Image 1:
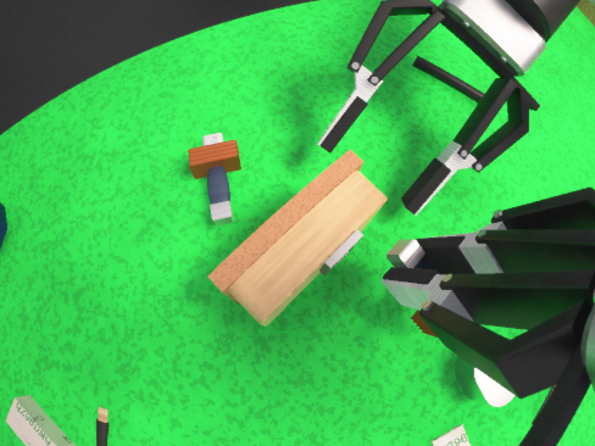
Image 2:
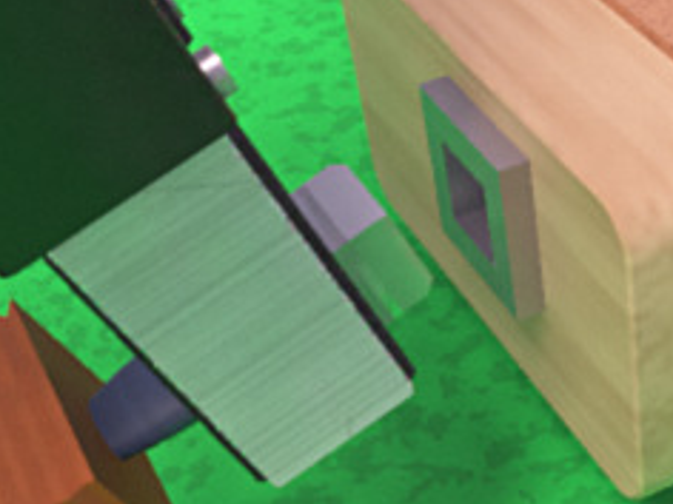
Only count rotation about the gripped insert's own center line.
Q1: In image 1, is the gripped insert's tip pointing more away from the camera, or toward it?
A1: toward
